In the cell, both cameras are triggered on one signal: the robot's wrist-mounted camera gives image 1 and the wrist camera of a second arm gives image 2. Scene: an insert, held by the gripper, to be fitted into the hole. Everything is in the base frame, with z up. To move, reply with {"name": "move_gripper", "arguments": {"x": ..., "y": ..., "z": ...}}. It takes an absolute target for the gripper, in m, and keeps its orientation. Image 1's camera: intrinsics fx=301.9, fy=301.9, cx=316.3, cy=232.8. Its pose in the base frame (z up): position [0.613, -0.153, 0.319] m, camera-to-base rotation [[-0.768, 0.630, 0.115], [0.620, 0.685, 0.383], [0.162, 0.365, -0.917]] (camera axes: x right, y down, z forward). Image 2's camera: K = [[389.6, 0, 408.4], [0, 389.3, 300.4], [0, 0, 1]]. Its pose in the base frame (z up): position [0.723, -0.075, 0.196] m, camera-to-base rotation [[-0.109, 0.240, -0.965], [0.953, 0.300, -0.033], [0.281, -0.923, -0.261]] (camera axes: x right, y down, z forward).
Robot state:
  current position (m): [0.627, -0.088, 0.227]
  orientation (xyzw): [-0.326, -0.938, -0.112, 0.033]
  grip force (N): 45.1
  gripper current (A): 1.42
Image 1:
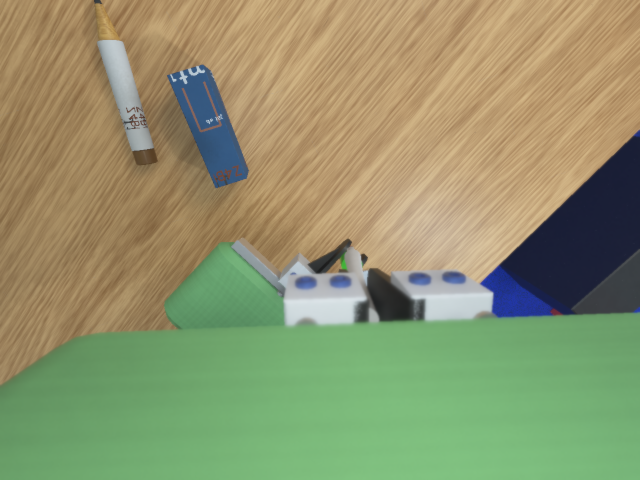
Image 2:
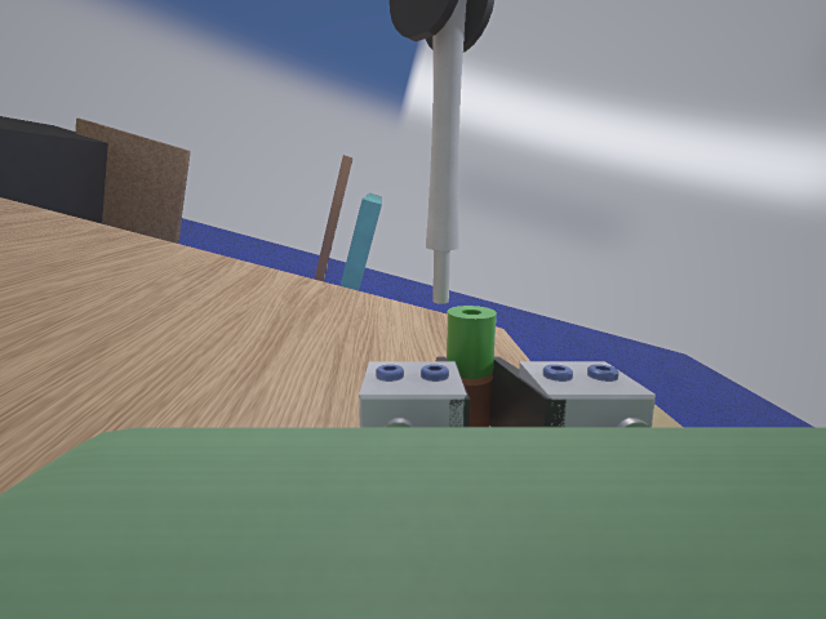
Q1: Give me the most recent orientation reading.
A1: [-0.326, -0.938, -0.112, 0.033]
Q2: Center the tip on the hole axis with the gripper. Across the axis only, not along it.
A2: {"name": "move_gripper", "arguments": {"x": 0.632, "y": -0.080, "z": 0.229}}
